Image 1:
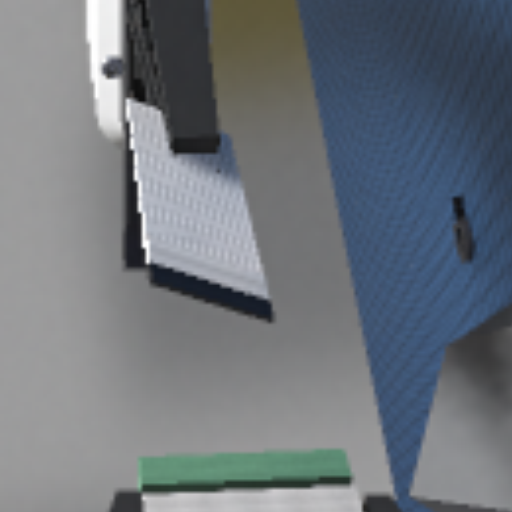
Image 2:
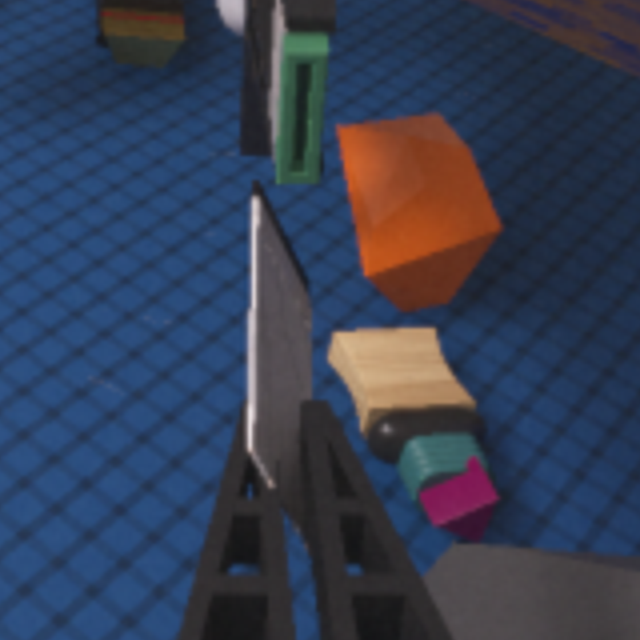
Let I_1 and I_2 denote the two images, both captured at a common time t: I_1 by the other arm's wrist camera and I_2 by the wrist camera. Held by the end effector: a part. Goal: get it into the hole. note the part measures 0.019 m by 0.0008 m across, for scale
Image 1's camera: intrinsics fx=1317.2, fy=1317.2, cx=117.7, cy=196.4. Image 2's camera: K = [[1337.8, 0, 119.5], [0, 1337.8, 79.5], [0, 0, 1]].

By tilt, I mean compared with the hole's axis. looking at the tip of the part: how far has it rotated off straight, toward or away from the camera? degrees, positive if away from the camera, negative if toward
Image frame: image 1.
+3°
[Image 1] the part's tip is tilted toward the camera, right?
no
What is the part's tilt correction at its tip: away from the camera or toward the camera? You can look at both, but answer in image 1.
The tip needs 3° toward the camera.
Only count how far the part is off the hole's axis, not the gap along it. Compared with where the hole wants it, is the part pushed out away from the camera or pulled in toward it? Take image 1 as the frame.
Pulled in
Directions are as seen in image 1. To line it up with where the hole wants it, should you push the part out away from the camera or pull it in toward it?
Push out
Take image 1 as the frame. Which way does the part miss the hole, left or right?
right
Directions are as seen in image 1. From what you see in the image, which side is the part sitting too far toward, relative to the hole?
The right
